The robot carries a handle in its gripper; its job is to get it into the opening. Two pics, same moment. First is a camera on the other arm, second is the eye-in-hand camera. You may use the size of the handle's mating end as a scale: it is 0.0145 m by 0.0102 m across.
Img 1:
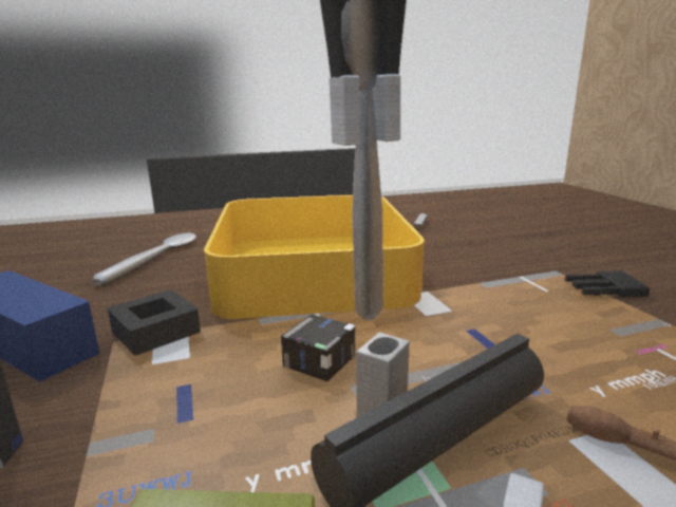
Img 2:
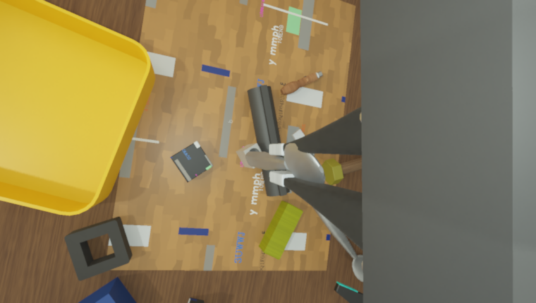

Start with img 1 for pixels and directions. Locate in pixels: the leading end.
(369, 316)

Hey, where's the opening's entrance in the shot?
(383, 345)

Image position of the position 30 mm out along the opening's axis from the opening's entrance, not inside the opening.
(384, 283)

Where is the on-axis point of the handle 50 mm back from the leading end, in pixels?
(367, 206)

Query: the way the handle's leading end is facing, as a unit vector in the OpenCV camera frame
[0.04, 0.94, 0.34]

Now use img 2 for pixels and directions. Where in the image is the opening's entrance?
(255, 155)

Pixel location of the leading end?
(250, 158)

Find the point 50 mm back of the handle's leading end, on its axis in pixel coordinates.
(266, 161)

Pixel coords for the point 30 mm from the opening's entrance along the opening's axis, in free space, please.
(264, 155)

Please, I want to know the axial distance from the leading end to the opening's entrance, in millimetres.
11.7 mm

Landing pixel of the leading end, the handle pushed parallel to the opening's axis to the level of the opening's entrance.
(247, 158)

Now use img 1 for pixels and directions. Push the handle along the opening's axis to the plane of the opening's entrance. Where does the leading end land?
(369, 339)

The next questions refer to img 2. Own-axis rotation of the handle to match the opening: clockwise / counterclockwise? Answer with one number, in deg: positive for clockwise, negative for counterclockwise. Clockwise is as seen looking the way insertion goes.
-2.8

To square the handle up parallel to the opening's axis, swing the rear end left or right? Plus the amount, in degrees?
Right, 0.3°

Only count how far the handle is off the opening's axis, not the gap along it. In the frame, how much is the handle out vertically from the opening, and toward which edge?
2.8 mm, toward the bottom edge

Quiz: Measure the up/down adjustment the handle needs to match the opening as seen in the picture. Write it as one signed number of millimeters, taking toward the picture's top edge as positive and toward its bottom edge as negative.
+2.8 mm

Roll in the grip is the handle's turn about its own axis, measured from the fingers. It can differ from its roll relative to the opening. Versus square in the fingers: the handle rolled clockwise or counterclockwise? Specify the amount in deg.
Counterclockwise, 26.2°

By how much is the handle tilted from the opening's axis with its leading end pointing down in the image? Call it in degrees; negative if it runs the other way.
-1.3
